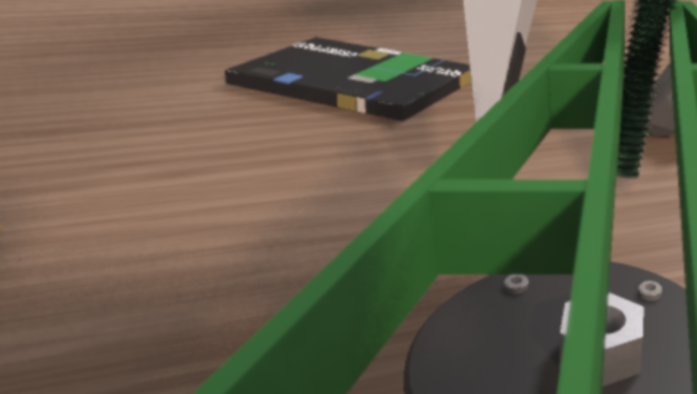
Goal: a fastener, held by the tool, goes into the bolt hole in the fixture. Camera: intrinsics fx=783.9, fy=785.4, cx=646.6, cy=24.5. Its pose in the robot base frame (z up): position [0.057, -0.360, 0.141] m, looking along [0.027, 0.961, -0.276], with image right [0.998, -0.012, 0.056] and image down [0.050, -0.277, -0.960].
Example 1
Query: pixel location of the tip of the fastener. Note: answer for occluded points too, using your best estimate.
(616, 172)
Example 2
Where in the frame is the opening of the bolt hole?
(602, 319)
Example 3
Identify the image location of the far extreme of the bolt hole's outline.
(603, 304)
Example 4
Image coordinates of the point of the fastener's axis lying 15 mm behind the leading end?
(636, 85)
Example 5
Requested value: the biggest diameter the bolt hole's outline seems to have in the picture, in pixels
47 px
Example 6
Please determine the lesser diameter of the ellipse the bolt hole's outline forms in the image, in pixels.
30 px
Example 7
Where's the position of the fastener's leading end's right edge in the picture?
(638, 177)
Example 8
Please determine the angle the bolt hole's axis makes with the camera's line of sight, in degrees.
53°
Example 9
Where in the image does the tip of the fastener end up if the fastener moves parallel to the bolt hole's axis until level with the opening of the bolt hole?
(609, 323)
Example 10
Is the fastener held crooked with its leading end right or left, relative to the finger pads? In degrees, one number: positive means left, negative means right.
+13
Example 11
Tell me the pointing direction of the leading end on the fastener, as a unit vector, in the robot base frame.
[-0.17, -0.30, -0.94]
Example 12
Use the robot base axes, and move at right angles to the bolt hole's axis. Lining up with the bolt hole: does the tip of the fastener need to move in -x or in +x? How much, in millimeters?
-x, 1.1 mm
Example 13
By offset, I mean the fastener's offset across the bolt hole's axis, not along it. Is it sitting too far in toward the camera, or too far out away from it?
Too far in toward the camera
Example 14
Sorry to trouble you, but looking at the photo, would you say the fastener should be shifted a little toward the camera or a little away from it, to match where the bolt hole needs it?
away
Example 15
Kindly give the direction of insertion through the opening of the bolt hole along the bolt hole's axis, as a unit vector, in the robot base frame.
[0.00, 0.00, -1.00]
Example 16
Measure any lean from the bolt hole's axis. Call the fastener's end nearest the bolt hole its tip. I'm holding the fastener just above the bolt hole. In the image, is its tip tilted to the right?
No
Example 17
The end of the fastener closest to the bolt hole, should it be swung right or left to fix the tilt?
It should be swung right.
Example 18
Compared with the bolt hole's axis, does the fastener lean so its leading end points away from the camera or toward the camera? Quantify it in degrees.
toward, 18°
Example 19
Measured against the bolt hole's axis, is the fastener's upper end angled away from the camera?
yes
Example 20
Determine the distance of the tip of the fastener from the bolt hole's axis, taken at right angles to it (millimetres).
1.7 mm
